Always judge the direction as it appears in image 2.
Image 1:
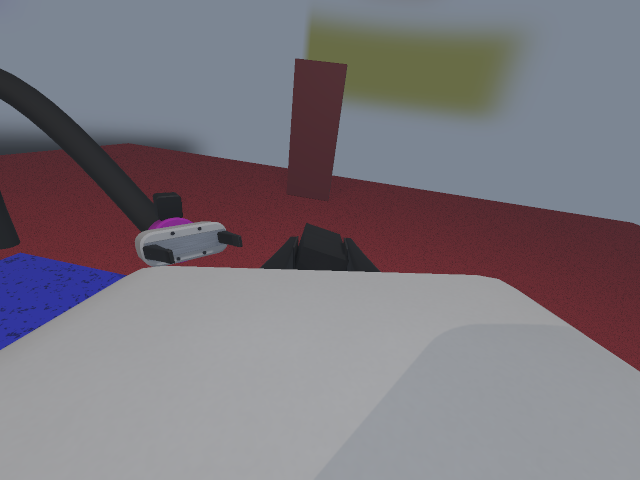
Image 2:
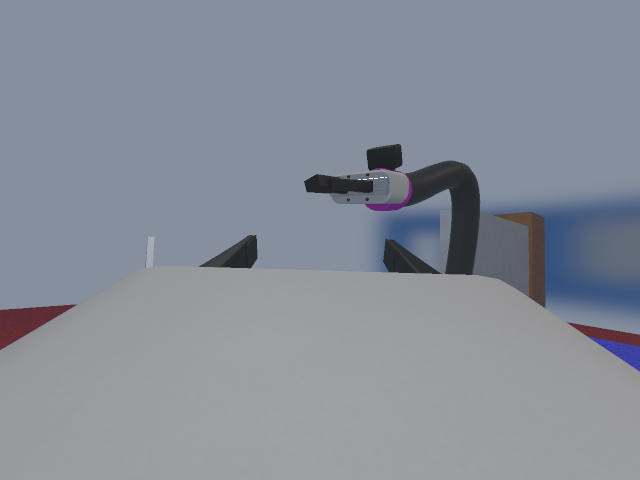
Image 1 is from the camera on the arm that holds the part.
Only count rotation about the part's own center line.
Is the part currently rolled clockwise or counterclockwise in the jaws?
counterclockwise
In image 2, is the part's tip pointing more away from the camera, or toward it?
toward
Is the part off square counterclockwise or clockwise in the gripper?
counterclockwise
